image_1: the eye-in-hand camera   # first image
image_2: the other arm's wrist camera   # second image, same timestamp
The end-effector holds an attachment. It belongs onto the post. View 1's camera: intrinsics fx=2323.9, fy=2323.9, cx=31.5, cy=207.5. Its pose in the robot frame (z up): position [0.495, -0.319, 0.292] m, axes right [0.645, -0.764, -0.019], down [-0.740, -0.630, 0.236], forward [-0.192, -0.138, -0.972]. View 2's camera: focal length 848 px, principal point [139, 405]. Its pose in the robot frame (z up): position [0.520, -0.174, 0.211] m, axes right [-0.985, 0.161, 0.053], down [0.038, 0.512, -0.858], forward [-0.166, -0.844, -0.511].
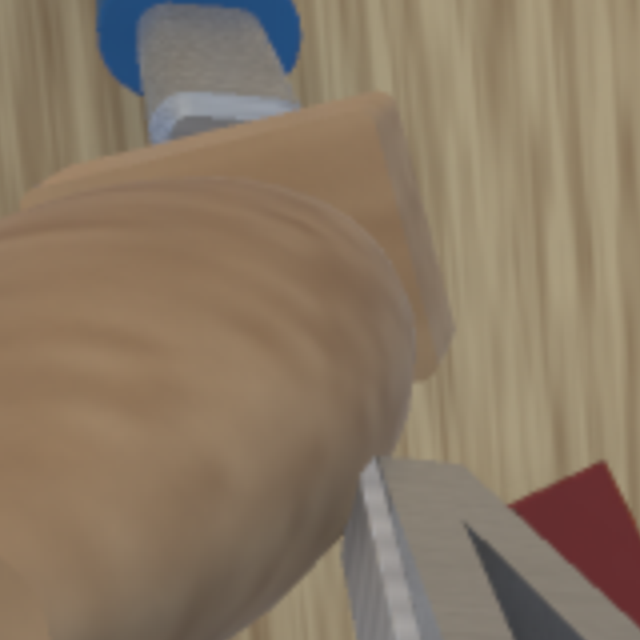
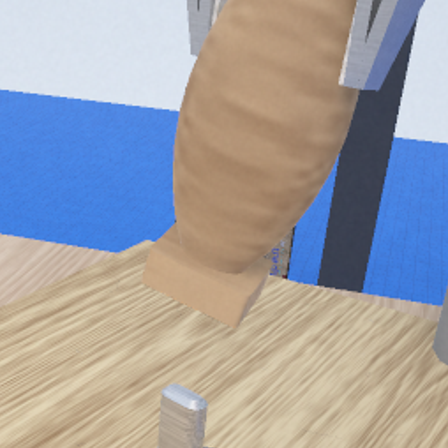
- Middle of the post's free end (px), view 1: [231, 138]
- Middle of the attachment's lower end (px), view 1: [253, 253]
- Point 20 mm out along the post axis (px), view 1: [249, 195]
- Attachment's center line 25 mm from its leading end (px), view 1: [167, 340]
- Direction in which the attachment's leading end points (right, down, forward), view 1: [0.30, -0.19, 0.94]
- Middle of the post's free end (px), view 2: [184, 391]
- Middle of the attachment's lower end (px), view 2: [201, 288]
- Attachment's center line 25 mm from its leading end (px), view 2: [234, 196]
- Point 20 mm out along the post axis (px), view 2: [191, 319]
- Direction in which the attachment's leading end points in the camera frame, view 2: [-0.24, 0.71, 0.66]
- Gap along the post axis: 27.4 mm
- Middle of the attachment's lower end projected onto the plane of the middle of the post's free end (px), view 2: [191, 388]
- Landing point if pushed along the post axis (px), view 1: [228, 168]
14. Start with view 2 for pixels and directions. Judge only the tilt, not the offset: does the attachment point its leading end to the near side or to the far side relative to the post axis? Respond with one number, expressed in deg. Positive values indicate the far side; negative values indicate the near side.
11
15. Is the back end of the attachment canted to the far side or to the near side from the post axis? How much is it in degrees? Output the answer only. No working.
11° to the near side
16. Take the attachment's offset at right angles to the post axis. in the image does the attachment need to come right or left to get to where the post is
left
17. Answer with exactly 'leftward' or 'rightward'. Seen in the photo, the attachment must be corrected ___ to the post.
leftward
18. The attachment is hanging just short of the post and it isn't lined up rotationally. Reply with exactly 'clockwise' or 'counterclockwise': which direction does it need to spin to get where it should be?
clockwise
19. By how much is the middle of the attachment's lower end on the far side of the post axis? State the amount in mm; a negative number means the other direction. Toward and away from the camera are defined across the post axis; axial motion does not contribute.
2.0
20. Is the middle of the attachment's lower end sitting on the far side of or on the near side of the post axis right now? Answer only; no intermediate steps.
Far side
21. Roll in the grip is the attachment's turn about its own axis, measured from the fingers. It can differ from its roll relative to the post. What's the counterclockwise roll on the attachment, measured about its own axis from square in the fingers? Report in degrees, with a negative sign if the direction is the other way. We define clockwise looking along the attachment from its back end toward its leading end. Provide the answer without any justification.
21
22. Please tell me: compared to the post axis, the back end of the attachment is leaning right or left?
Right
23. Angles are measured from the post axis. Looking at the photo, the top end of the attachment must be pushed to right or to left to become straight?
left
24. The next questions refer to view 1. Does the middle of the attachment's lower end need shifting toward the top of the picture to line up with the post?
Yes
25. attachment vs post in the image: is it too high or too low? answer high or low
low
